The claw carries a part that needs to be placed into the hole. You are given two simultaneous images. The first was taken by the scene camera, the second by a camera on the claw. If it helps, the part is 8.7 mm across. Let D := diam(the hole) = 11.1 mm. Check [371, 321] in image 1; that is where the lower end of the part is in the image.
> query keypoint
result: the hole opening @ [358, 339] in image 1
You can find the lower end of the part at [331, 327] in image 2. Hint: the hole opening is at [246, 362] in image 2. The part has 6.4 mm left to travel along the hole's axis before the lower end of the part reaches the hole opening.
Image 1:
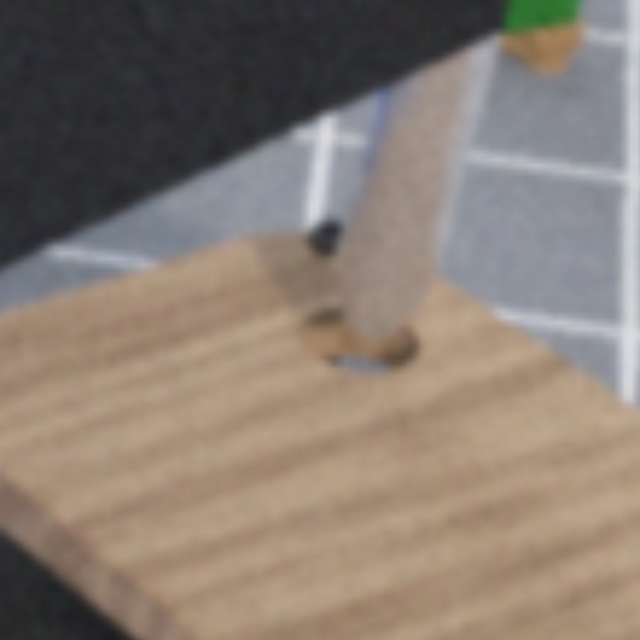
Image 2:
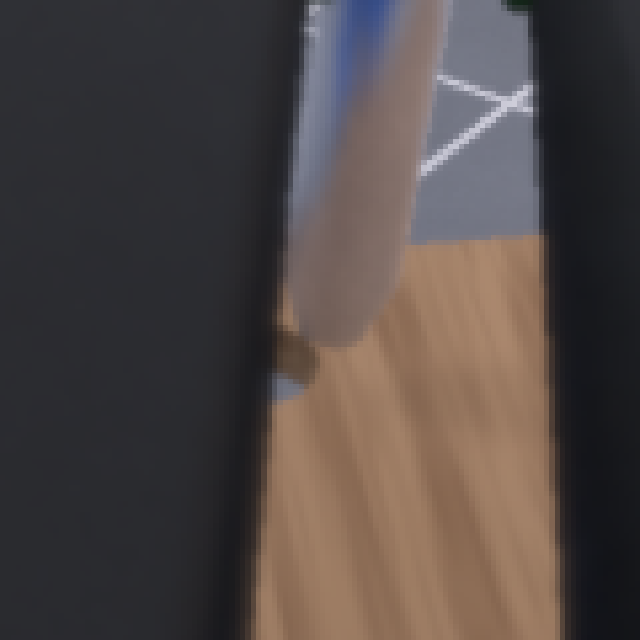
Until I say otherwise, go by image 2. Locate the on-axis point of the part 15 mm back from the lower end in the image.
[359, 158]

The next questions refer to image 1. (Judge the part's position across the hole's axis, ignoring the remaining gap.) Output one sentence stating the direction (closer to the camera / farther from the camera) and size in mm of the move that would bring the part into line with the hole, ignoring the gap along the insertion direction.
Move it 7.3 mm farther from the camera.

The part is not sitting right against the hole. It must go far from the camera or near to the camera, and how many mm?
Far from the camera, by 7.3 mm.

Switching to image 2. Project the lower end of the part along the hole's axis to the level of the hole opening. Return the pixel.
[330, 394]

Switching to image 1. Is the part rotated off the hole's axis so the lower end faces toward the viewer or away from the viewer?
Away

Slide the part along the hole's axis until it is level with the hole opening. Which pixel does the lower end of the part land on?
[361, 382]

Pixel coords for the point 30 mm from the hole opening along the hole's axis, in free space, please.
[406, 45]

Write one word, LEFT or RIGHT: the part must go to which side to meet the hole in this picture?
LEFT

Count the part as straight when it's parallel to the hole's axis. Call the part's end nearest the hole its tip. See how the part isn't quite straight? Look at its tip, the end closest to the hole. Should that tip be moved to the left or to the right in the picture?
Right

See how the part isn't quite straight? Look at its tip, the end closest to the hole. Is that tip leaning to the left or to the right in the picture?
Left

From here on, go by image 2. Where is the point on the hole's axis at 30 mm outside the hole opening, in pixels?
[244, 22]
